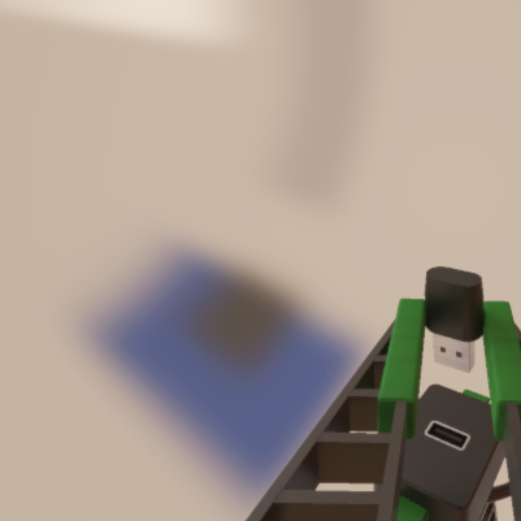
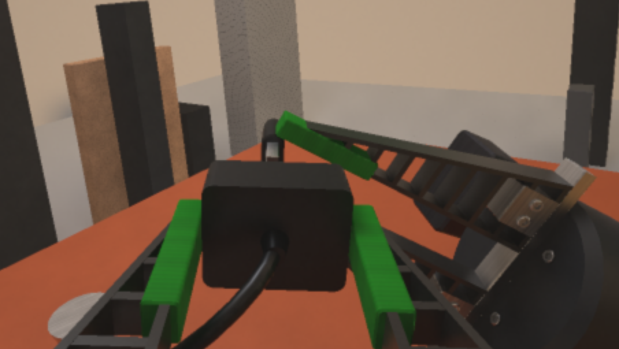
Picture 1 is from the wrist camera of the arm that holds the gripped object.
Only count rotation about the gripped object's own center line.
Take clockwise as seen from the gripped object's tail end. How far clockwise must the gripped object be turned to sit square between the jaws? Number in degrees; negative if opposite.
-26
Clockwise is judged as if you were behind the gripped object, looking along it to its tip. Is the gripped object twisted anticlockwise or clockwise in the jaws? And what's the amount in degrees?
26° clockwise
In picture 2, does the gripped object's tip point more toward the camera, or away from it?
toward
